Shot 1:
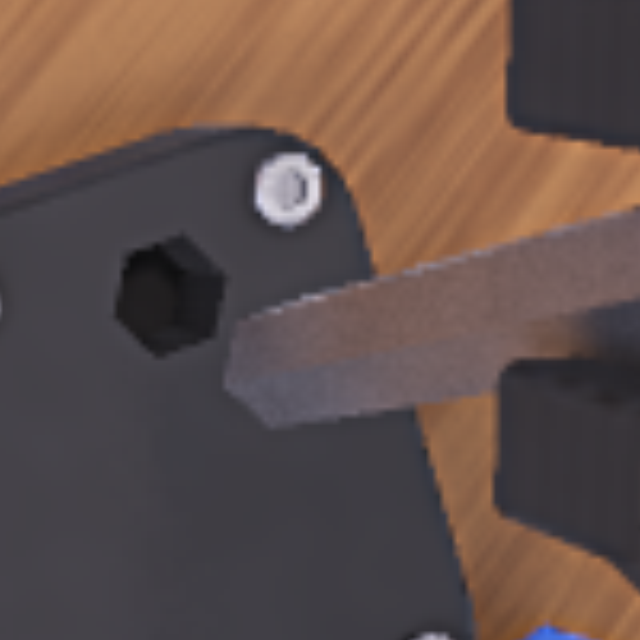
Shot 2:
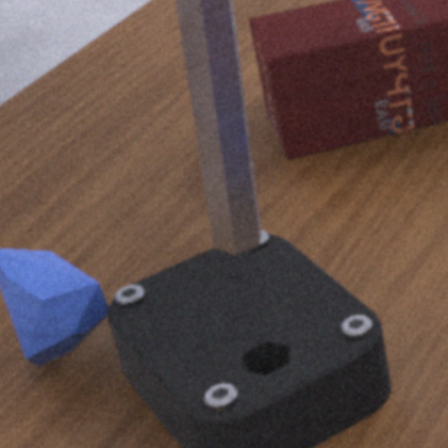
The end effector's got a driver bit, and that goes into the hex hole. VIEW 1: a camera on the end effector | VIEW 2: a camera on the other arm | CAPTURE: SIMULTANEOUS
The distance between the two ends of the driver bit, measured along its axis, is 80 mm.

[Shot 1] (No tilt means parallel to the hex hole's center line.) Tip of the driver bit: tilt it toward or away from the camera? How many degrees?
Toward, 5°
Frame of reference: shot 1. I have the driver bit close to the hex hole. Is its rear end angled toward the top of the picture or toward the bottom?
Top
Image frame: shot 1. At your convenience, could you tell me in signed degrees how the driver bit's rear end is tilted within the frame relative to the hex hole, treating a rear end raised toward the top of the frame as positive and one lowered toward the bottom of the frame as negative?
+7°
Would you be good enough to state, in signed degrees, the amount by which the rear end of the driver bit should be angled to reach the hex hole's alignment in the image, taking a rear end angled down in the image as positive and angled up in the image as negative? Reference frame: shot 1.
+7°
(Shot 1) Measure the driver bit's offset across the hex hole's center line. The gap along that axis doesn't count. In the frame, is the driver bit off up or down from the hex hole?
down
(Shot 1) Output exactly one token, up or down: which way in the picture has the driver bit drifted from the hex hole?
down
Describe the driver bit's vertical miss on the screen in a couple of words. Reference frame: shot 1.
Too far down
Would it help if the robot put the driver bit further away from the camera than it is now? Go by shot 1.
No
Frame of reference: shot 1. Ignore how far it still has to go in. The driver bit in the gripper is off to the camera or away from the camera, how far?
Away from the camera, 0.8 mm.
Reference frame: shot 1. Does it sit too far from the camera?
Yes.
